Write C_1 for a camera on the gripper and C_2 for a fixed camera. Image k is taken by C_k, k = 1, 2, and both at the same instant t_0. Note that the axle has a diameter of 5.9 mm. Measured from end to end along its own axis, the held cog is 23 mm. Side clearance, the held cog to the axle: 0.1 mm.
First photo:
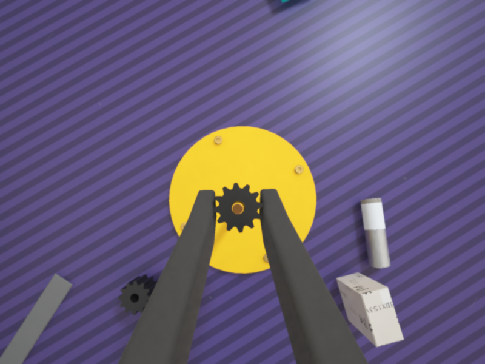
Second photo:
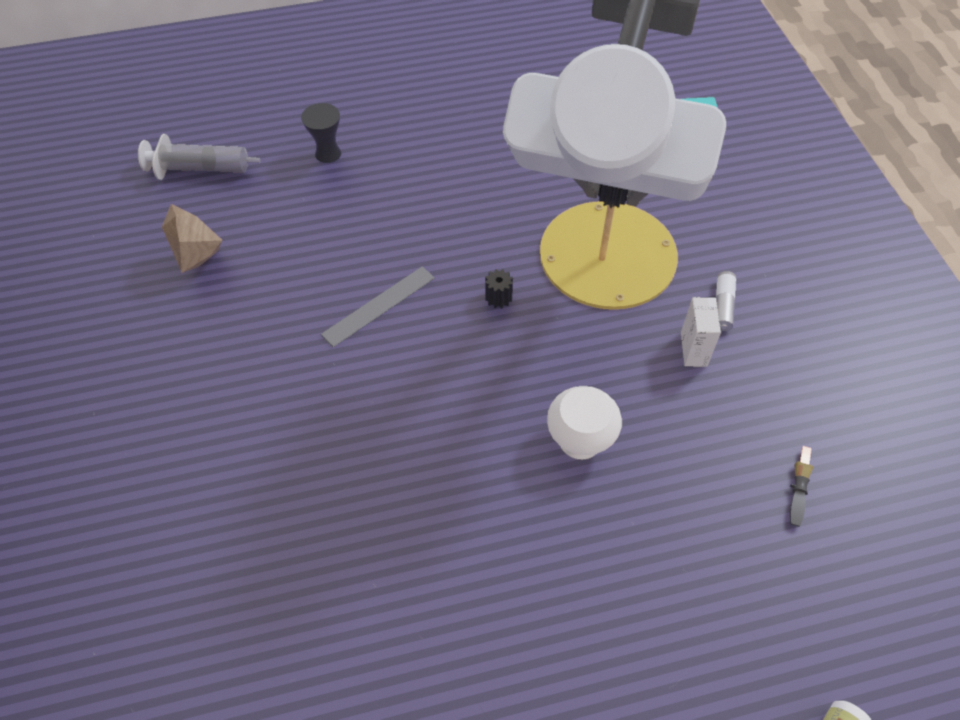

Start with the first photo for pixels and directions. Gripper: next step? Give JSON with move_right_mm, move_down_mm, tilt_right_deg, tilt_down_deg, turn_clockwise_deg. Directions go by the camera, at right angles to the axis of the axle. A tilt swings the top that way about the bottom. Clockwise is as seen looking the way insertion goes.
{"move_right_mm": 0.0, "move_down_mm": 0.1, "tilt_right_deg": 0, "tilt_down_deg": 0, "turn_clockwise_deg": 0}
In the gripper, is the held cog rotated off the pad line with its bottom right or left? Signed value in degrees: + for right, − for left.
0
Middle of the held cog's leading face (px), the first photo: [237, 208]
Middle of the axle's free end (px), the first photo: [237, 208]
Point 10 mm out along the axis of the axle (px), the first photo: [237, 208]
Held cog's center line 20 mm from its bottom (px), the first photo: [238, 207]
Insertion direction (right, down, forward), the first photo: [0.01, 0.10, 1.00]
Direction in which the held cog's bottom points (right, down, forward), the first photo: [0.00, 0.10, 1.00]
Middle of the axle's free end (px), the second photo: [611, 204]
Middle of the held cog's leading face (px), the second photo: [612, 197]
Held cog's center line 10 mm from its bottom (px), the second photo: [614, 188]
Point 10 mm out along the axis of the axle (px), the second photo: [613, 195]
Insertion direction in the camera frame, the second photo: [0.00, 0.55, 0.84]
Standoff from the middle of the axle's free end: 7.2 mm
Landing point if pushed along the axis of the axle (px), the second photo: [611, 204]
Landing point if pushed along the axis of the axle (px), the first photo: [237, 208]
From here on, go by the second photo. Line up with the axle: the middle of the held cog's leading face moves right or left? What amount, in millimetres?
0.0 mm
